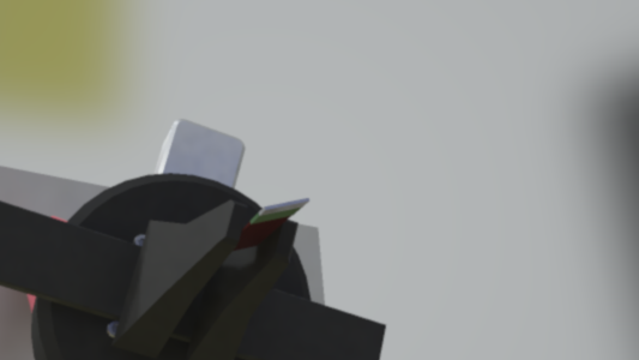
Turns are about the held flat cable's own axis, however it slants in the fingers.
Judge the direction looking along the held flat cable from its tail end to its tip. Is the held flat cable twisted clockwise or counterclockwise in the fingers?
clockwise
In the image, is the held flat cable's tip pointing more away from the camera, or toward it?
toward
